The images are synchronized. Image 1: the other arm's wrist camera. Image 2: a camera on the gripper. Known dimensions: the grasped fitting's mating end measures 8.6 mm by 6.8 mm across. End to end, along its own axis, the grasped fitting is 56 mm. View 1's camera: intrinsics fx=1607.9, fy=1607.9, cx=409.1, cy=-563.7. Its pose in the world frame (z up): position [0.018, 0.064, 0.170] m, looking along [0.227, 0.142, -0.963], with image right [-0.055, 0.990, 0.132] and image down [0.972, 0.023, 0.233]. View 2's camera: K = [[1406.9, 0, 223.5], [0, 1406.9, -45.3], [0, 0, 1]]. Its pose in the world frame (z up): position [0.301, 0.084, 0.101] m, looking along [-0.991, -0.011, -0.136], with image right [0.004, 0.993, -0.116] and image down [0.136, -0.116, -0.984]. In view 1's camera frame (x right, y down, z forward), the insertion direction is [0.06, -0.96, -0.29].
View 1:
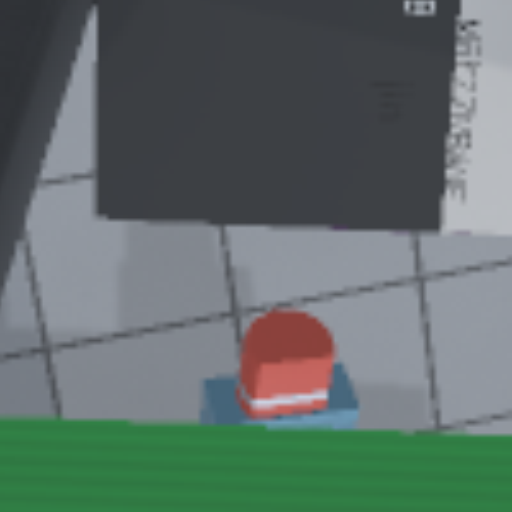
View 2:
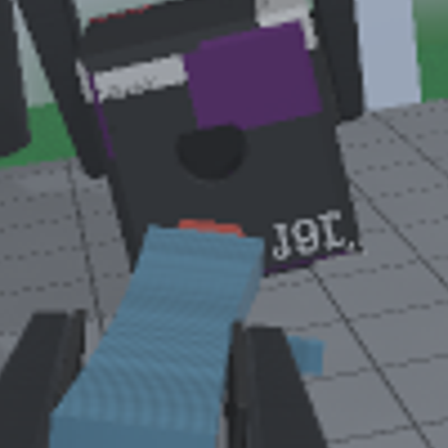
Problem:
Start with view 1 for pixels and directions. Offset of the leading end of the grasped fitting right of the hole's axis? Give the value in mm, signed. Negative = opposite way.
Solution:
-0.7
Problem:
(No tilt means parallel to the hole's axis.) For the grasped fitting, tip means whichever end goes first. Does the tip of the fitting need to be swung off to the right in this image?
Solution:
No.
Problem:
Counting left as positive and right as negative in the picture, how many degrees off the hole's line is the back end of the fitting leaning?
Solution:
6°
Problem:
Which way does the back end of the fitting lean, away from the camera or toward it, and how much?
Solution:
Toward the camera, 6 degrees.
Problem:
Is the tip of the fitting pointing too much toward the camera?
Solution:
No
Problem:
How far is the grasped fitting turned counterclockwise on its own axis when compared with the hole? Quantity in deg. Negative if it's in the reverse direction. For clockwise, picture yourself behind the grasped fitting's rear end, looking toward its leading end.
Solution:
-18
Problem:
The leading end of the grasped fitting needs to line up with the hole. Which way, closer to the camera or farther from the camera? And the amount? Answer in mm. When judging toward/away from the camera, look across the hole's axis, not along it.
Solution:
Closer, 1.7 mm
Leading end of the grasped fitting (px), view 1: (290, 341)
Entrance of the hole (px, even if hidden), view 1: (310, 101)
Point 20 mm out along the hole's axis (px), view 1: (300, 285)
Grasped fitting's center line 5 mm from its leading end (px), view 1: (282, 387)
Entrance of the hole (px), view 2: (211, 150)
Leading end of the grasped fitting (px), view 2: (209, 240)
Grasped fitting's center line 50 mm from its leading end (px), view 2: (142, 424)
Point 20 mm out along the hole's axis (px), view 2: (211, 201)
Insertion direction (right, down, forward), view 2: [-0.01, -0.20, 0.98]
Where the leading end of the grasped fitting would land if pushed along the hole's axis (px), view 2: (209, 162)
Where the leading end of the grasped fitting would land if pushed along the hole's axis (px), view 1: (303, 87)
